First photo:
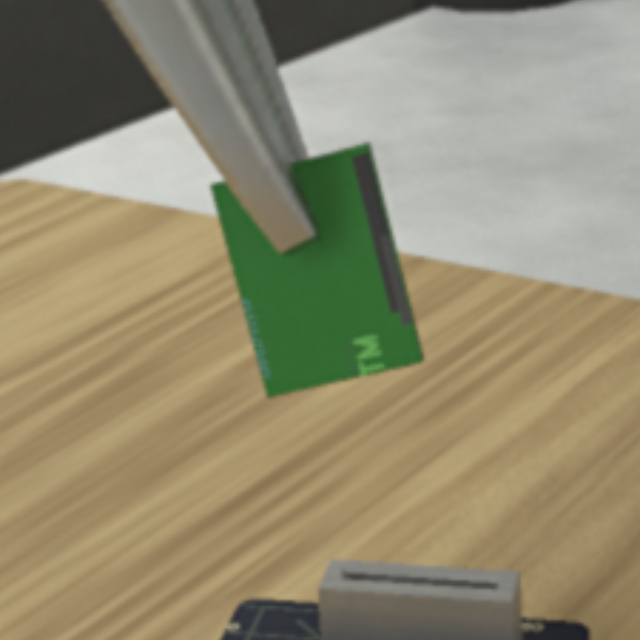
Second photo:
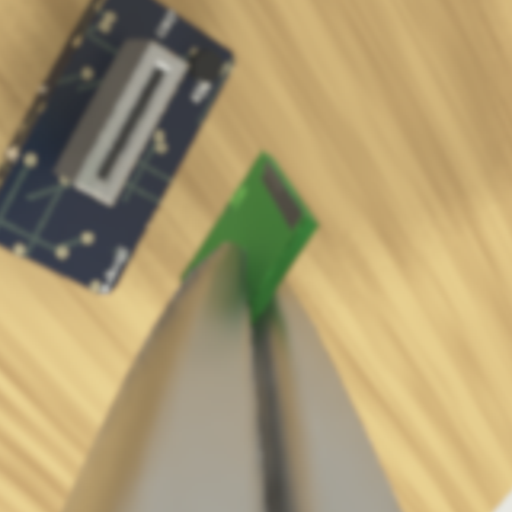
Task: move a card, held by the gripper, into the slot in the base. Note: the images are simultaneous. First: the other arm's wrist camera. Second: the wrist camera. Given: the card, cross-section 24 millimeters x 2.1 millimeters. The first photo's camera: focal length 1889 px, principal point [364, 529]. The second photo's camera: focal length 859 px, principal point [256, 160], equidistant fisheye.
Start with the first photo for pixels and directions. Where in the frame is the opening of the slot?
[419, 578]
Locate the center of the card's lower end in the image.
[345, 379]
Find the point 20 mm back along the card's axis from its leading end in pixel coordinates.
[310, 245]
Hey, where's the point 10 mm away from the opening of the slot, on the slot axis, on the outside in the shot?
[417, 522]
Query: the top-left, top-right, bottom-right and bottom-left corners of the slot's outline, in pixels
[345, 569], [497, 579], [495, 587], [342, 576]
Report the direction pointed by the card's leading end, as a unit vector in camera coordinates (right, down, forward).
[0.25, 0.95, 0.19]
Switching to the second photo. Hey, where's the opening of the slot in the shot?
[132, 123]
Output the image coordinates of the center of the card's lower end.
[225, 217]
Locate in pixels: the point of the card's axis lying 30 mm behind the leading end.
[255, 297]
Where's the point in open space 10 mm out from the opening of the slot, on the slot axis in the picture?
[152, 129]
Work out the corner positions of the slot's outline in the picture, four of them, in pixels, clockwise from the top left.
[158, 64], [167, 70], [106, 182], [96, 176]
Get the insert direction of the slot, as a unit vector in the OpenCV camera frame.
[-0.49, -0.15, 0.86]
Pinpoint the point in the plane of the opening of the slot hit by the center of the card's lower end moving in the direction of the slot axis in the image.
[136, 177]
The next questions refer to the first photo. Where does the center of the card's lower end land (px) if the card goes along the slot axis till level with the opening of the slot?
[357, 594]
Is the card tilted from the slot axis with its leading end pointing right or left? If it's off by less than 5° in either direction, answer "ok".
Right
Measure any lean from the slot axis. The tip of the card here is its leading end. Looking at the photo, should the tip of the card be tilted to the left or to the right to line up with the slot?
To the left.
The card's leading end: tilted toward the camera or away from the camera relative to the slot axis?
Toward
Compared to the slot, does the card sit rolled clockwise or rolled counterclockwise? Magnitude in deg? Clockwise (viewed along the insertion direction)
Counterclockwise, 1°
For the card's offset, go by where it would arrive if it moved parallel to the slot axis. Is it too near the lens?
Yes
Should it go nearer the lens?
No
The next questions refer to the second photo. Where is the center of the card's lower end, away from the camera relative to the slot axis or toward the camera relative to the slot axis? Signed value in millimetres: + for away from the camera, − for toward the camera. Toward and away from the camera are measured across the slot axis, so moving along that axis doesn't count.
5
